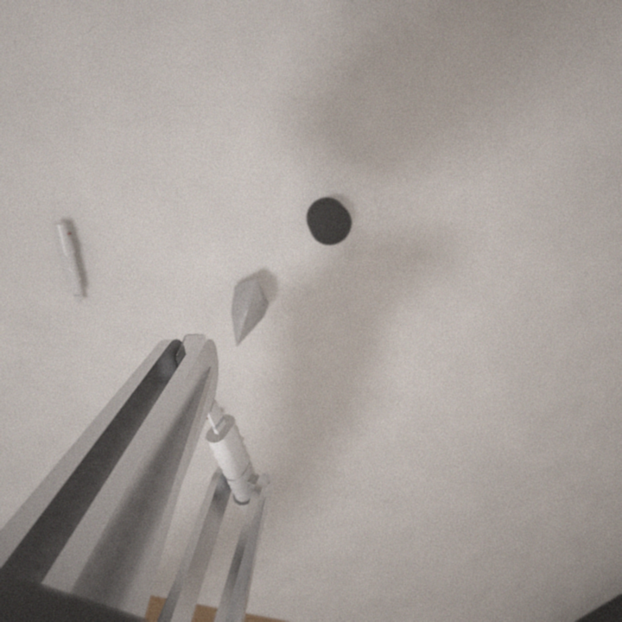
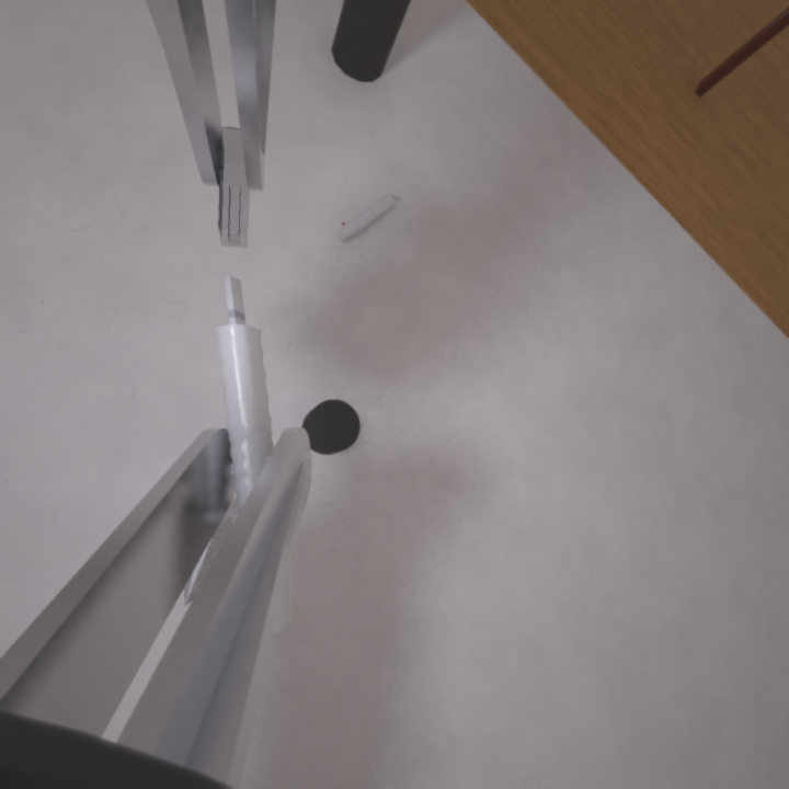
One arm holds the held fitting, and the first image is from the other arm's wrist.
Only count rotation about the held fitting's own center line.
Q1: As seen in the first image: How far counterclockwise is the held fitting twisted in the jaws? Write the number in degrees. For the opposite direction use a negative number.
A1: -7
